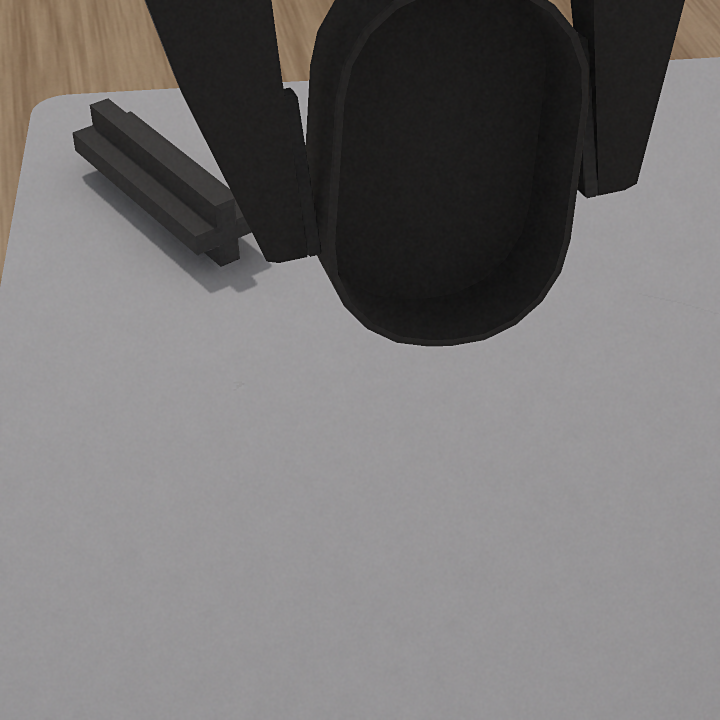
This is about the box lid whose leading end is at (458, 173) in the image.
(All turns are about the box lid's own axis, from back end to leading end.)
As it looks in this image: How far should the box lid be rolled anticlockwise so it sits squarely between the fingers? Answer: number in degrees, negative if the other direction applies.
+12
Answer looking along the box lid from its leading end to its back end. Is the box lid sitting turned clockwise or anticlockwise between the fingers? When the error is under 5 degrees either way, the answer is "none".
Clockwise
